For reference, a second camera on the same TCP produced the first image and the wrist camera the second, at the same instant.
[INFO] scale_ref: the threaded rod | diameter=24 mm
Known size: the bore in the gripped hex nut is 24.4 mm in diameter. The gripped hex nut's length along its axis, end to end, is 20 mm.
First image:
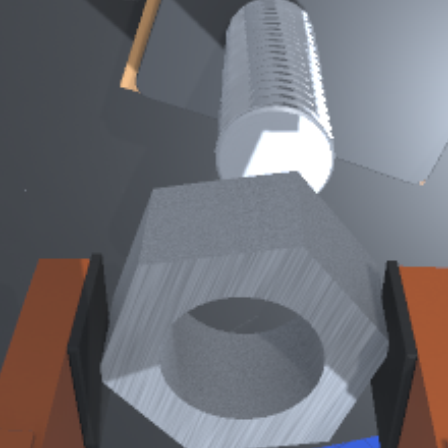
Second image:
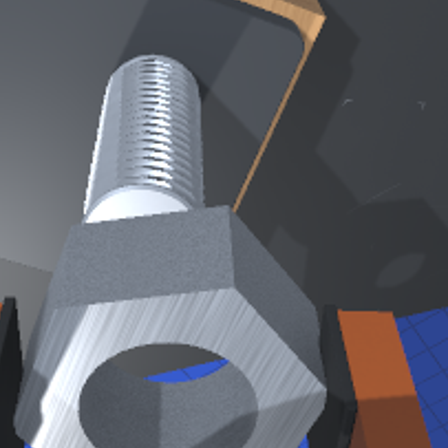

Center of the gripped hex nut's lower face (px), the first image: (243, 278)
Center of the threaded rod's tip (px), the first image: (275, 161)
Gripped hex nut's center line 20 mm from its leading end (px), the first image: (241, 360)
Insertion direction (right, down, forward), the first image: [-0.01, -0.64, 0.77]
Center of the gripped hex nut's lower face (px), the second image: (169, 322)
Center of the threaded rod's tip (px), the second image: (141, 241)
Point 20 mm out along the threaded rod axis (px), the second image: (137, 305)
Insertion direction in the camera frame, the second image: [-0.01, -0.64, 0.77]
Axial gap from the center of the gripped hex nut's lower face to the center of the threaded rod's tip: 31 mm
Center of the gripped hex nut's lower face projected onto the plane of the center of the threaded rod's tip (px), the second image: (172, 218)
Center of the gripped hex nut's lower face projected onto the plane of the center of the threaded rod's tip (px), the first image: (246, 182)
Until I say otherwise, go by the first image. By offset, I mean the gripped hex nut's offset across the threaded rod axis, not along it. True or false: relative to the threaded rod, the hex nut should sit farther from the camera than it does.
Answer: False
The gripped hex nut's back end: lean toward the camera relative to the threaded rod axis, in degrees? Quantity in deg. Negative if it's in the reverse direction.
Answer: 0
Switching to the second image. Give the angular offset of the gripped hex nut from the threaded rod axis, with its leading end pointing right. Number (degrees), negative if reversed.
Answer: 0
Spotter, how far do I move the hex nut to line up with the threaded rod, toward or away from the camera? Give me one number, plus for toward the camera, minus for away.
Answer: -5 mm
